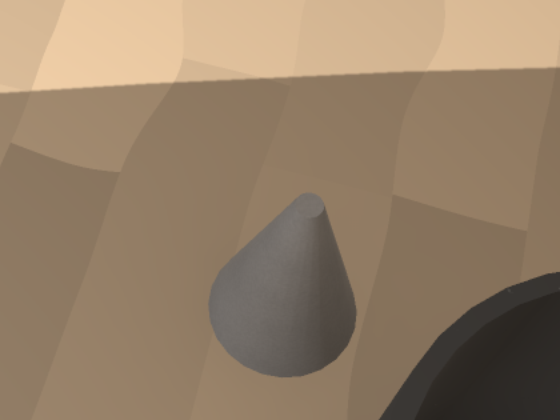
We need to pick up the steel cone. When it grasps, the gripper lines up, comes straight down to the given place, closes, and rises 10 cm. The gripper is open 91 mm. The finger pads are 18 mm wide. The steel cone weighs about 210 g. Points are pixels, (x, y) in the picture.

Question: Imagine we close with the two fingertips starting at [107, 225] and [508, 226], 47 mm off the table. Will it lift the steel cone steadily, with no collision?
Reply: Yes.
